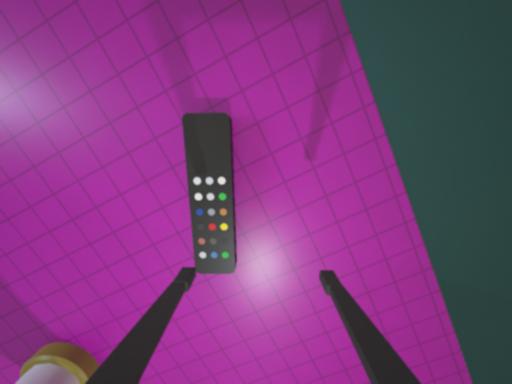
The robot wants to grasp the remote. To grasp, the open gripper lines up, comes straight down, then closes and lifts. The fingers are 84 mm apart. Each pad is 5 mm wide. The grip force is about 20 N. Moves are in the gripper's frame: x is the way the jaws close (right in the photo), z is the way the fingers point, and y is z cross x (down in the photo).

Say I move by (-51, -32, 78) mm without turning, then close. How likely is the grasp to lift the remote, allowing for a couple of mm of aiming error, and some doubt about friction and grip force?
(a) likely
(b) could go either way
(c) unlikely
a
